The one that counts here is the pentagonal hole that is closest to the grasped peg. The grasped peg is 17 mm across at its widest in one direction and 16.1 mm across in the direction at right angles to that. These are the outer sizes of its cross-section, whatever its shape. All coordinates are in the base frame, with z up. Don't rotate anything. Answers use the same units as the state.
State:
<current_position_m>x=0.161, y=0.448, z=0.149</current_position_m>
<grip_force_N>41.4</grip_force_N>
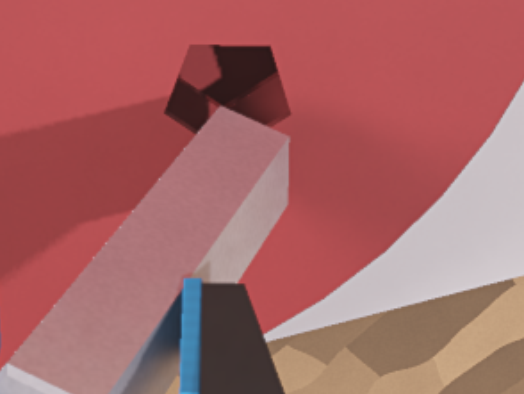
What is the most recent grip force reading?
41.4 N
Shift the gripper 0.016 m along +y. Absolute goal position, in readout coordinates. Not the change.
x=0.161, y=0.464, z=0.149
